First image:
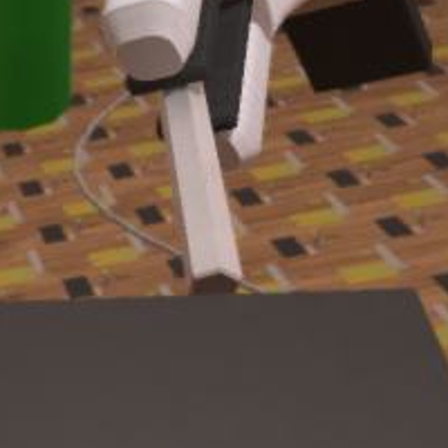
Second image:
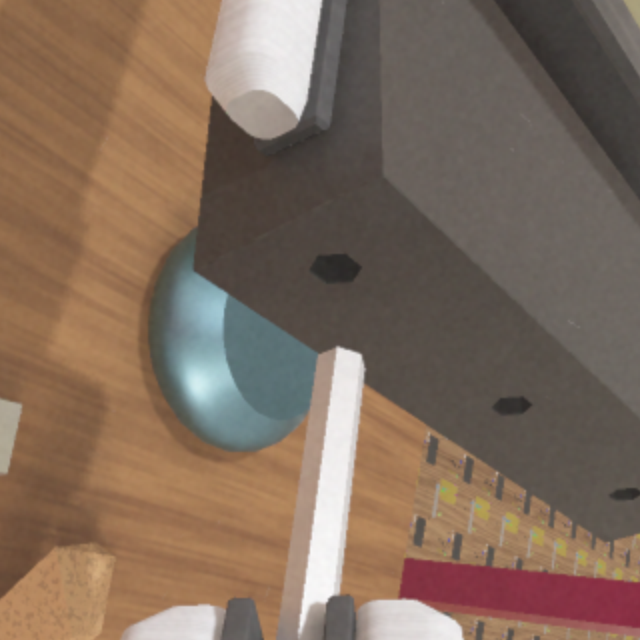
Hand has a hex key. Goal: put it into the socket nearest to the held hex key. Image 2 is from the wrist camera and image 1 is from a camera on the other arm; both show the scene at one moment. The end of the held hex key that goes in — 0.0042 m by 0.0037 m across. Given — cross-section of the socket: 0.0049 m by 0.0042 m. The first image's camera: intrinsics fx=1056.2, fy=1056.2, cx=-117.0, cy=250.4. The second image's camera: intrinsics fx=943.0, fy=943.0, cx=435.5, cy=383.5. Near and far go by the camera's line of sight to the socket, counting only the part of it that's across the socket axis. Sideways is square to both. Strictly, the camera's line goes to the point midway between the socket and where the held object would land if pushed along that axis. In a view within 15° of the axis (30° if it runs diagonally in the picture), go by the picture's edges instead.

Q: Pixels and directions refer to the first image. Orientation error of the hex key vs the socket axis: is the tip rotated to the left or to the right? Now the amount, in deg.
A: Left, 4°
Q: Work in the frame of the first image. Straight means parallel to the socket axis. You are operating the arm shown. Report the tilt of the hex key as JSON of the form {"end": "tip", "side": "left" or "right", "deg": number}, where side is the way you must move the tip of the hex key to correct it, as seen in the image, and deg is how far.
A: {"end": "tip", "side": "right", "deg": 4}
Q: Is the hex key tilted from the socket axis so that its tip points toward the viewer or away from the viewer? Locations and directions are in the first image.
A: Toward
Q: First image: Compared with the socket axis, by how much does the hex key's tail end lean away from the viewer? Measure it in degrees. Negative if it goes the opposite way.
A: 5
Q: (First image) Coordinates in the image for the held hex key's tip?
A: (215, 288)
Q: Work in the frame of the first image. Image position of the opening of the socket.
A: (259, 385)
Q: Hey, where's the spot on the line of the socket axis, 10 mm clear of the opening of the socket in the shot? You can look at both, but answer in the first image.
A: (226, 277)
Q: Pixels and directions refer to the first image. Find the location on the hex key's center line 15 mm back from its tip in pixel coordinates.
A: (192, 159)
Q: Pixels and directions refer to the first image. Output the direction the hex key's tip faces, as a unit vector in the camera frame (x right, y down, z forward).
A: [-0.08, 0.72, -0.69]
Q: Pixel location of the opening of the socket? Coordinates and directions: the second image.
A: (335, 269)
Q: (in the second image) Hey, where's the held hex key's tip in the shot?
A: (341, 359)
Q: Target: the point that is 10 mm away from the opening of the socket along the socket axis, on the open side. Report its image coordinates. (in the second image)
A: (334, 364)
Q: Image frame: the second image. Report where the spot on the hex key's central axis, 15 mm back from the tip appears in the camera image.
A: (320, 520)
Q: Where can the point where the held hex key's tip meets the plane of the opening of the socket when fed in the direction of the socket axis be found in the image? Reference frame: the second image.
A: (342, 275)
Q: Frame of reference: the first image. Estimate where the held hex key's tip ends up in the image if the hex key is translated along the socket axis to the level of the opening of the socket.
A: (243, 386)
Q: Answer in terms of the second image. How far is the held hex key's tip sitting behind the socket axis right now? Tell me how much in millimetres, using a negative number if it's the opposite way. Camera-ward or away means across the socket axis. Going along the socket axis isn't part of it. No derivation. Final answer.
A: 0.9
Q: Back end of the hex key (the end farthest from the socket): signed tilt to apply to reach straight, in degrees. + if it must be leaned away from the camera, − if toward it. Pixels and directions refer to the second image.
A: 3°
